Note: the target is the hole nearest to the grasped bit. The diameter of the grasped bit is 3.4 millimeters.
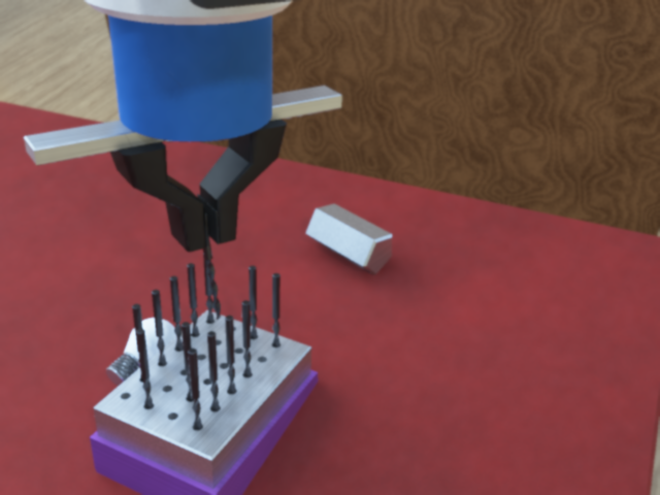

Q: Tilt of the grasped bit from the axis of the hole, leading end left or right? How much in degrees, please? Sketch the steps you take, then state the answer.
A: Leading end at (218, 317)
30 mm back along its center line: (208, 255)
If it were straight, that would be at (215, 257)
The difference has a component of 7.7 px left
At about 2.5 px/mm, that's 7.7 / 2.5 = 3.1 mm
Its back end leans asin(3.1 / 30) = 6° that way, so its leading end points right
Answer: 6° right
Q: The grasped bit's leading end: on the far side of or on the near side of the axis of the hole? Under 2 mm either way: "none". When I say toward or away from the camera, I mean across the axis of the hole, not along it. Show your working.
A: Leading end at (218, 317), hole at (224, 365)
Gap along the axis ≈ 26.5 mm
Pushed straight in, it lands at (220, 366)
Its miss has a component of 0.4 px to the near side
Scale that way ≈ 1.45 px/mm
Offset = 0.4 / 1.45 = 0.3 mm
Answer: none
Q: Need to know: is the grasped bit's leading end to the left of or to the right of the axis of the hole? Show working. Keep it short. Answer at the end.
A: Leading end at (218, 317), hole at (224, 365)
Gap along the axis ≈ 26.5 mm
Pushed straight in, it lands at (220, 366)
Its miss has a component of 3.5 px left
Scale that way ≈ 2.29 px/mm
Offset = 3.5 / 2.29 = 1.5 mm
Answer: Left
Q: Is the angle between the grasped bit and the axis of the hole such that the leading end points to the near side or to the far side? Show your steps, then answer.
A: If it were straight, the grasped bit would be seen about 54° from end-on
It's seen about 59° from end-on
Its back end leans 59 - 54 = 5° to the far side, so its leading end points to the near side
Answer: Near side
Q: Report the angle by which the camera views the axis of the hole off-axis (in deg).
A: 51
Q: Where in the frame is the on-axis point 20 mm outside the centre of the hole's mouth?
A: (222, 329)
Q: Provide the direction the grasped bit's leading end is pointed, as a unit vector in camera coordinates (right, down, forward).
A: [0.07, 0.89, 0.45]
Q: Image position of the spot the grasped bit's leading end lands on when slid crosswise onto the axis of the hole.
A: (222, 316)
